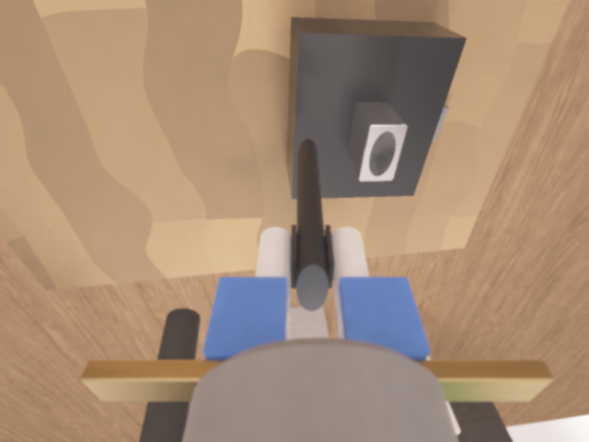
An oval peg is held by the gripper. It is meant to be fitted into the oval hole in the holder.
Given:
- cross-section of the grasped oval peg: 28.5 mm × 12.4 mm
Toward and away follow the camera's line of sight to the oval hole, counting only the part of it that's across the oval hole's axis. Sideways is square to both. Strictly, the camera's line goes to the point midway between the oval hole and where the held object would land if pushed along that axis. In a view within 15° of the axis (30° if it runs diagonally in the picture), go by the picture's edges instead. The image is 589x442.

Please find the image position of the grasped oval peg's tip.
(307, 160)

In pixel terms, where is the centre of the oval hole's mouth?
(382, 154)

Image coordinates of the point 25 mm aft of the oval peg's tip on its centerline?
(308, 184)

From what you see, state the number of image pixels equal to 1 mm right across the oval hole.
1.6

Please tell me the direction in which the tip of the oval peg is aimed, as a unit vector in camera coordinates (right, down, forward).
[0.00, -0.66, 0.75]

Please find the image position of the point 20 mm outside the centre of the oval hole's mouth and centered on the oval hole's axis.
(392, 171)

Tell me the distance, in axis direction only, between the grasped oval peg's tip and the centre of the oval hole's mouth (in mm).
10.0

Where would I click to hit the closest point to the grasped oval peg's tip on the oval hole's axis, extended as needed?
(387, 163)

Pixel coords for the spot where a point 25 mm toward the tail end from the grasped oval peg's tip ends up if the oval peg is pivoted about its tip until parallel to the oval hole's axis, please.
(313, 184)

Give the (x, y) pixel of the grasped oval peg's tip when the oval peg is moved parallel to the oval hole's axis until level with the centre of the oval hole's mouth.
(305, 152)

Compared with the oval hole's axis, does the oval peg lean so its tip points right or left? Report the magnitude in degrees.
6° right

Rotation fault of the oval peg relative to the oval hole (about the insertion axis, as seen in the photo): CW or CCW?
CCW

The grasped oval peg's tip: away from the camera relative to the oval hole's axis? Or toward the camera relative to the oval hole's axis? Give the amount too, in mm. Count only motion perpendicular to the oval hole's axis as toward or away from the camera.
25.7 mm toward
